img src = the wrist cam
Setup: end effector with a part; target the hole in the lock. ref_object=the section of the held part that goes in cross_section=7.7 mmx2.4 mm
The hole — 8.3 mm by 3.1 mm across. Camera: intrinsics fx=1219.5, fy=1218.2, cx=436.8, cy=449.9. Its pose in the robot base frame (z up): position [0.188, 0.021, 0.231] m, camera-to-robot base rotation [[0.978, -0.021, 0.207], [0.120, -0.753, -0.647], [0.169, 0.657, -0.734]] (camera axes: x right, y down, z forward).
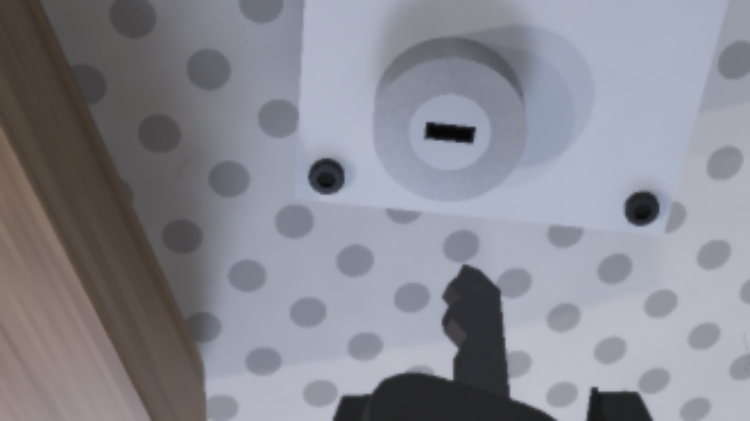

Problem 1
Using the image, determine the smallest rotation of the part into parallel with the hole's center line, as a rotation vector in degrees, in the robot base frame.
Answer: [-2, 0, 0]

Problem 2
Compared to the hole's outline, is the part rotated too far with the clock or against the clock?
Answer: with

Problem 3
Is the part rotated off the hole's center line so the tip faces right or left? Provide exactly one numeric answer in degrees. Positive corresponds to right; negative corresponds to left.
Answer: 0

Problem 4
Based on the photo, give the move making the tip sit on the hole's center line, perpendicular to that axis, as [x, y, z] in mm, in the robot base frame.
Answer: [-0.1, -7.6, 0.0]

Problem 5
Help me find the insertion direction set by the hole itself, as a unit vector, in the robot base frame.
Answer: [0.16, 0.00, -0.99]

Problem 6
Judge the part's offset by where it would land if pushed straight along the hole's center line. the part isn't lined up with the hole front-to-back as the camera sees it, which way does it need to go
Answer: back, away from the camera

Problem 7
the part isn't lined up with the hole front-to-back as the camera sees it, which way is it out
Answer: forward, toward the camera

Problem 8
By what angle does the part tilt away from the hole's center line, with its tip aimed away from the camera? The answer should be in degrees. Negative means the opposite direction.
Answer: -2

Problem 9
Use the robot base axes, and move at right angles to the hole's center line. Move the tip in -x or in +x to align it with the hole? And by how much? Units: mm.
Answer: -x, 0.1 mm

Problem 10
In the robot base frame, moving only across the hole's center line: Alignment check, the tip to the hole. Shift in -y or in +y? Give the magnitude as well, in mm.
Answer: -y, 7.6 mm

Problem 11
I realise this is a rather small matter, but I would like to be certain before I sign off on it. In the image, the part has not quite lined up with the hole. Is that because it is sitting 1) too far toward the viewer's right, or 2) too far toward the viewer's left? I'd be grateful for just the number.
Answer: 1

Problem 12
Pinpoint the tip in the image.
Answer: (468, 273)

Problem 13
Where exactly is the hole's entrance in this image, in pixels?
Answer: (449, 132)

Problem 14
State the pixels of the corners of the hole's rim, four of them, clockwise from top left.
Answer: (426, 121), (476, 127), (473, 143), (424, 138)

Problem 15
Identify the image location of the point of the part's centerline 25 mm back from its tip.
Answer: (475, 400)

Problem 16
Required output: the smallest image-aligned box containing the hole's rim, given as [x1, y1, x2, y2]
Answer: [424, 121, 476, 143]

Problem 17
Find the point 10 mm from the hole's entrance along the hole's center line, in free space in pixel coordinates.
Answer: (451, 161)

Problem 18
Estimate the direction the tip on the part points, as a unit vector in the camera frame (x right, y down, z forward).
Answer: [-0.02, -0.68, 0.73]

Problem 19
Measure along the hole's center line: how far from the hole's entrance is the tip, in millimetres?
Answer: 55.2 mm

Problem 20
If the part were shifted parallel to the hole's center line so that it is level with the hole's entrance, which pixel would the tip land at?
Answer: (456, 89)
